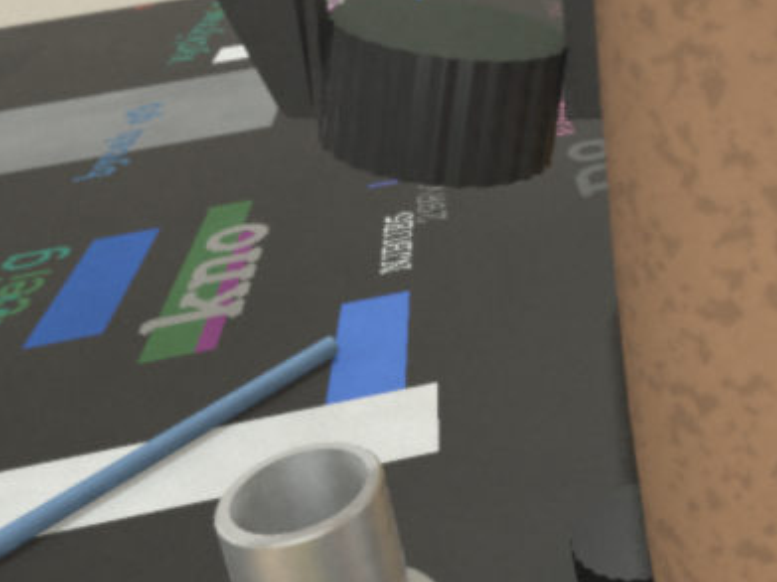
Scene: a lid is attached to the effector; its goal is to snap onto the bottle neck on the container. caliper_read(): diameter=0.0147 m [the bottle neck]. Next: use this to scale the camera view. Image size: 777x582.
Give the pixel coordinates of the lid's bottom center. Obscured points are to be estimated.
x=436, y=143

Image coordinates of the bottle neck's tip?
x=299, y=489

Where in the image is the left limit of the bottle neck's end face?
x=213, y=514

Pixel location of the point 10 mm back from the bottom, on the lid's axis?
x=449, y=41

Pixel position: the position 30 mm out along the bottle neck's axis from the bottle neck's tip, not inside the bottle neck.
x=216, y=177

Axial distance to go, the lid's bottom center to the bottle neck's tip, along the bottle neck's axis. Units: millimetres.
25.1 mm

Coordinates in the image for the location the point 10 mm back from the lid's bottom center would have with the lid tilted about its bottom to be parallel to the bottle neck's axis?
x=416, y=42

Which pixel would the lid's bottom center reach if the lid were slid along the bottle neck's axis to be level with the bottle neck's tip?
x=483, y=376

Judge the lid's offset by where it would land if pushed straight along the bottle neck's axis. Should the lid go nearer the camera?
Yes
